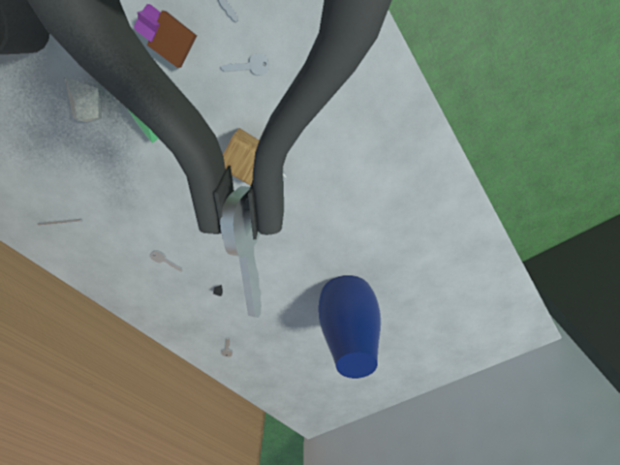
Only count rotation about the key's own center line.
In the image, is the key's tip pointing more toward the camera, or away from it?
Away
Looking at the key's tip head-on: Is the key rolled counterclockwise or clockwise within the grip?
Counterclockwise
